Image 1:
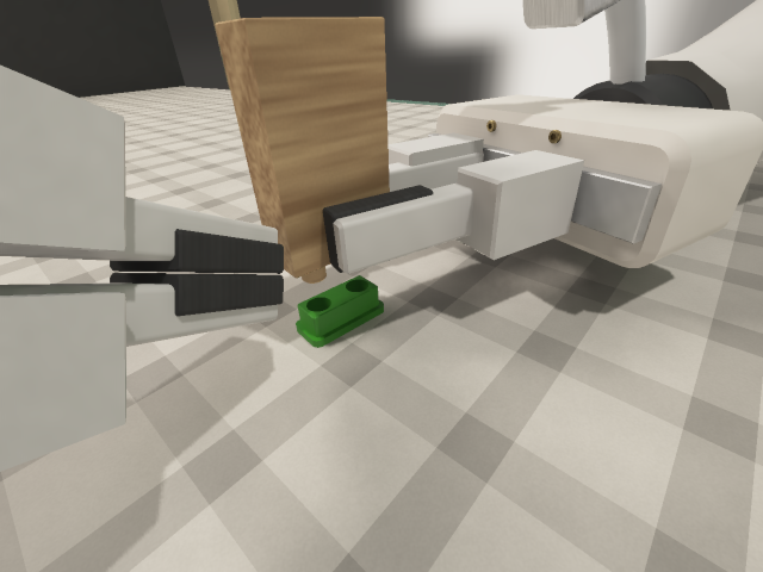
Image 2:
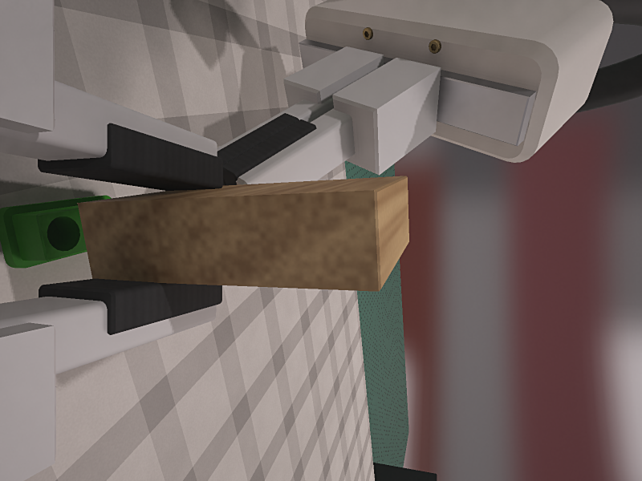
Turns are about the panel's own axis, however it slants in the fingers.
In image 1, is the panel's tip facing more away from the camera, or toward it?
away

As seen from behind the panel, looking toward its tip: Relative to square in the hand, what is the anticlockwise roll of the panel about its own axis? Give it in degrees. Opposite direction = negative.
11

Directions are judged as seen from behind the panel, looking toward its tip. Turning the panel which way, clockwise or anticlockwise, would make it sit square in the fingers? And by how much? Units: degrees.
11° clockwise
